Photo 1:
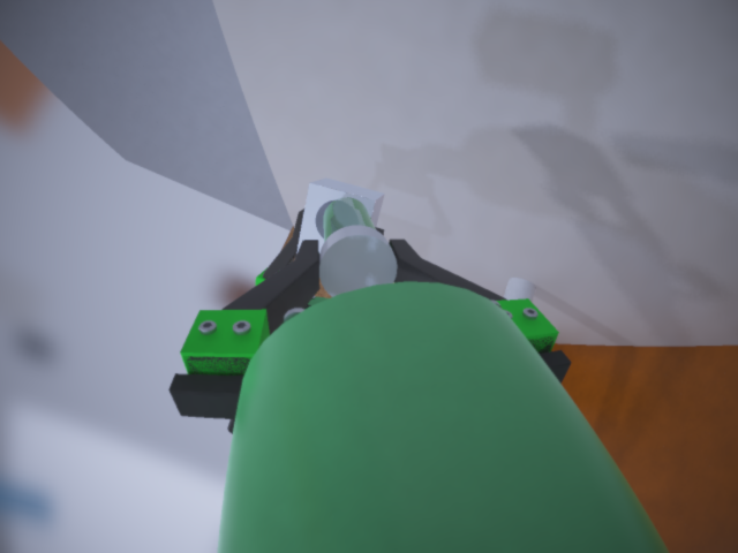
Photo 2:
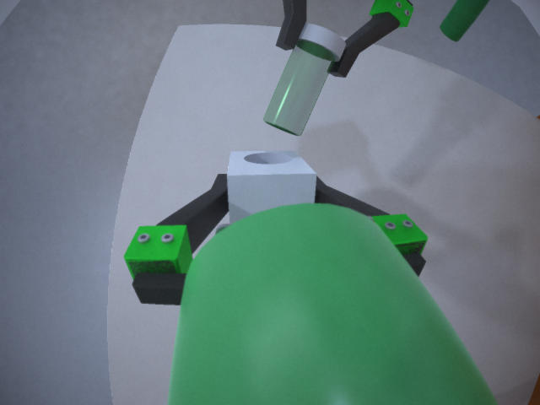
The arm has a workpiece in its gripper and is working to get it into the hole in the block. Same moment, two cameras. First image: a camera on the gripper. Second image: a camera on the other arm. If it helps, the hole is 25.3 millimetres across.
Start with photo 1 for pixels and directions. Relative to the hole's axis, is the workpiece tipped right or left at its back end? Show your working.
Tip at (346, 218)
50 mm back along its center line: (356, 262)
If it were straight, that would be at (306, 247)
The difference has a component of 46.0 px right
At about 2.61 px/mm, that's 46.0 / 2.61 = 17.6 mm
Its back end leans asin(17.6 / 50) = 21° that way, so its tip points left
Final answer: Right
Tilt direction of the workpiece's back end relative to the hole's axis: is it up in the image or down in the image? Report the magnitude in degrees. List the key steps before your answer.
Tip at (346, 218)
50 mm back along its center line: (356, 262)
If it were straight, that would be at (306, 247)
The difference has a component of 15.2 px down in the image
At about 2.62 px/mm, that's 15.2 / 2.62 = 5.8 mm
Its back end leans asin(5.8 / 50) = 7° that way, so its tip points up in the image
Final answer: Down, 7 deg
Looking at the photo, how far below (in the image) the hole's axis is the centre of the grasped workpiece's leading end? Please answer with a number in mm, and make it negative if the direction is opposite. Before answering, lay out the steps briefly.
Tip at (346, 218), hole at (336, 222)
Gap along the axis ≈ 14.5 mm
Pushed straight in, it lands at (353, 213)
Its miss has a component of 10.3 px up in the image
Scale that way ≈ 1.8 px/mm
Offset = 10.3 / 1.8 = 5.7 mm
Final answer: -5.7
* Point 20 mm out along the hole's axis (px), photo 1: (324, 231)
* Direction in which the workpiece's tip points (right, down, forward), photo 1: [-0.13, -0.45, 0.88]
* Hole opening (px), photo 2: (268, 157)
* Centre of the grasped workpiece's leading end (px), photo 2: (281, 128)
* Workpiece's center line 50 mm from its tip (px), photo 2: (317, 46)
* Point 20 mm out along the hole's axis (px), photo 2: (268, 119)
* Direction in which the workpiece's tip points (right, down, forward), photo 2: [-0.38, 0.86, 0.35]
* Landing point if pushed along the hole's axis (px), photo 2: (281, 154)
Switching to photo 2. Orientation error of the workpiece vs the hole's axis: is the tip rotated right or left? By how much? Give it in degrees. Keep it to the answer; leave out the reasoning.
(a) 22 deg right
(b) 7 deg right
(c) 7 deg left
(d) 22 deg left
d
